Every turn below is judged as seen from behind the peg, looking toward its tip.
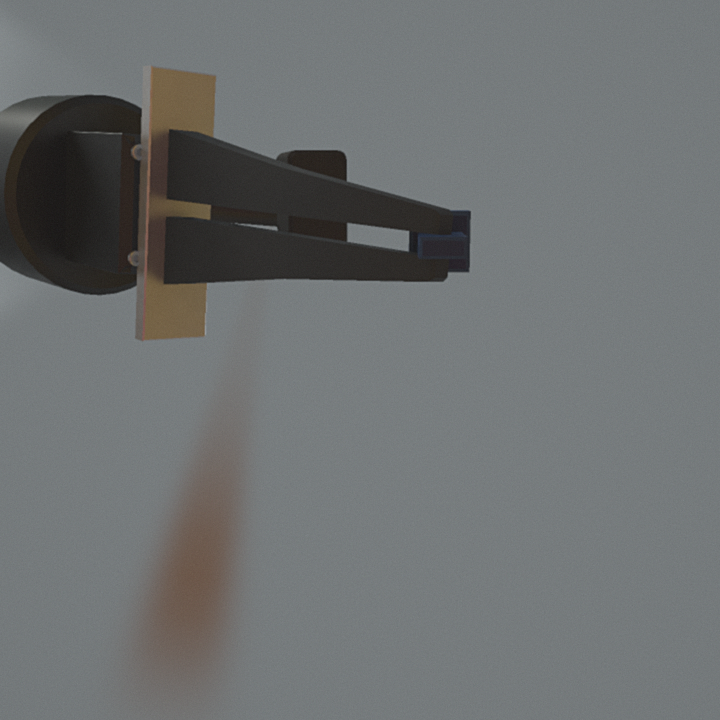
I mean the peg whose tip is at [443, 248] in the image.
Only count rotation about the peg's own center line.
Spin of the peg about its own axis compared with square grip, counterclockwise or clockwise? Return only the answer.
clockwise
